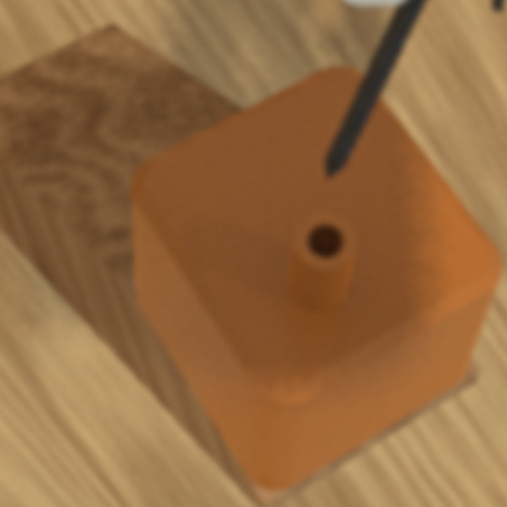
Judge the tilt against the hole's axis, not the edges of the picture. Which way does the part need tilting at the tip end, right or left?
Right
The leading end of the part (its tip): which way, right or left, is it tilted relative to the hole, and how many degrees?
Left, 8°
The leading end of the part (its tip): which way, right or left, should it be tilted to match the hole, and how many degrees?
Right, 8°
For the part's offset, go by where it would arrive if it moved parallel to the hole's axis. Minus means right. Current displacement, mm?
0.9 mm
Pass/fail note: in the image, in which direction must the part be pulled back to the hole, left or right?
Right
